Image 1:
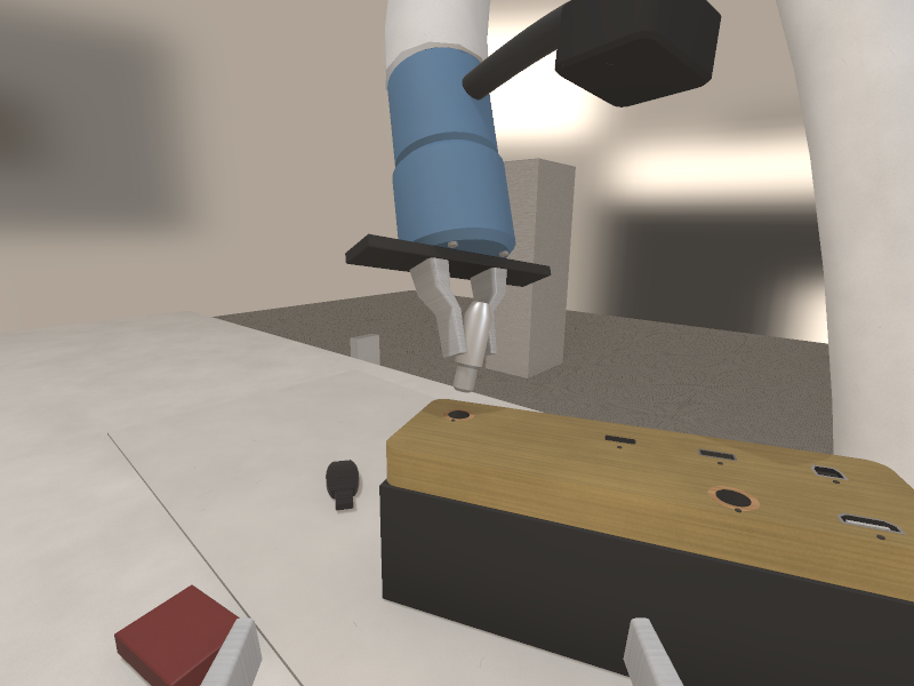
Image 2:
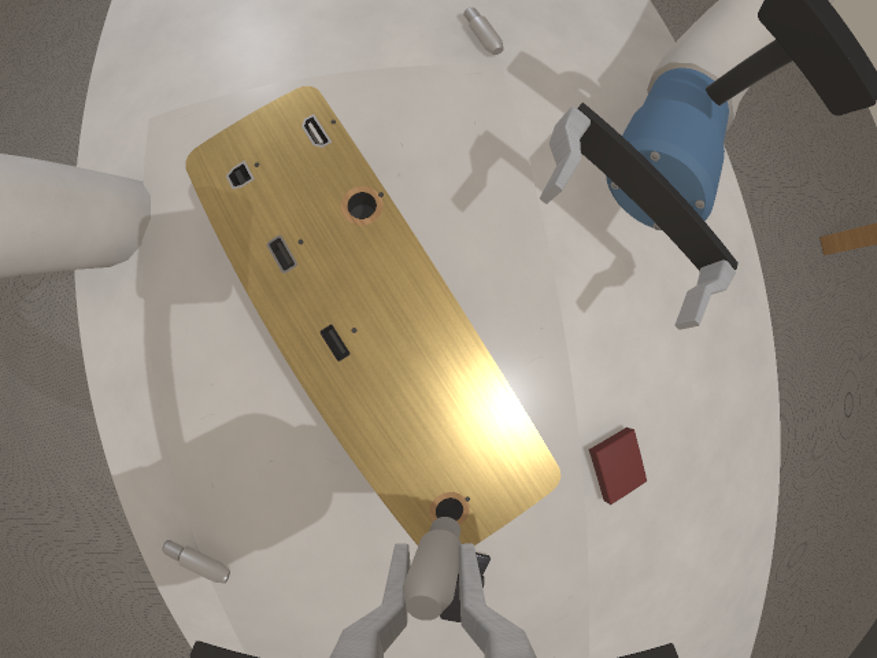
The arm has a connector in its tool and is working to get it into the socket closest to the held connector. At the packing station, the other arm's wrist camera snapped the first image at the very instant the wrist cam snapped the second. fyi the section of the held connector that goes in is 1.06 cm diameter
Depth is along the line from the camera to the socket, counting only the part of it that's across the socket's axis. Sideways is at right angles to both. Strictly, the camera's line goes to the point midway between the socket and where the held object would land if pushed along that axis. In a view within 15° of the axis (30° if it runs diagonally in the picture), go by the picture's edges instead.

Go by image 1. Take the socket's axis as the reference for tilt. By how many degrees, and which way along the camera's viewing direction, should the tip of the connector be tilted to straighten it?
14° away from the camera

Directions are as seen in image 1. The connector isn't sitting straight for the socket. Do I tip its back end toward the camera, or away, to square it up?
Toward

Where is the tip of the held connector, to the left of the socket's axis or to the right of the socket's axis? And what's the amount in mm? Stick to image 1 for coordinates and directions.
2 mm right

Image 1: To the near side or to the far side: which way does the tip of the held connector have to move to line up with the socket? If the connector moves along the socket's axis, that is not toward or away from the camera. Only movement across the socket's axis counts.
Near side

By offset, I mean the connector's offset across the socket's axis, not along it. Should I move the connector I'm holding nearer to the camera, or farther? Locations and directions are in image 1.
I should move it nearer.

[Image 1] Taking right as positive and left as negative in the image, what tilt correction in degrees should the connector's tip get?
11°
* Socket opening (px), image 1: (458,414)
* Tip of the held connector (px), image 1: (462,391)
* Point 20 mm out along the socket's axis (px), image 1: (459,376)
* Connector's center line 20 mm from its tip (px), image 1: (470,352)
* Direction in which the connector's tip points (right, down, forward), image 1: [-0.21, 0.98, -0.01]
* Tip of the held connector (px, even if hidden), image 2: (446,527)
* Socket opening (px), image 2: (449,510)
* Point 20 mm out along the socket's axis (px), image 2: (460,533)
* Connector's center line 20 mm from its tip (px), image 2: (438,557)
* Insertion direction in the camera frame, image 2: [-0.16, 0.04, 0.99]
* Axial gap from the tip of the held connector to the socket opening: 11 mm
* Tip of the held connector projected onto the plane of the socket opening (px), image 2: (441,515)
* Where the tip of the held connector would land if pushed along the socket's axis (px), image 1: (462,412)

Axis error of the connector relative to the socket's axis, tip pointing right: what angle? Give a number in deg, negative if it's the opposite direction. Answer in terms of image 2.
+18

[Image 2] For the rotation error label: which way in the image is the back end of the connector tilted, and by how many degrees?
Left, 18°
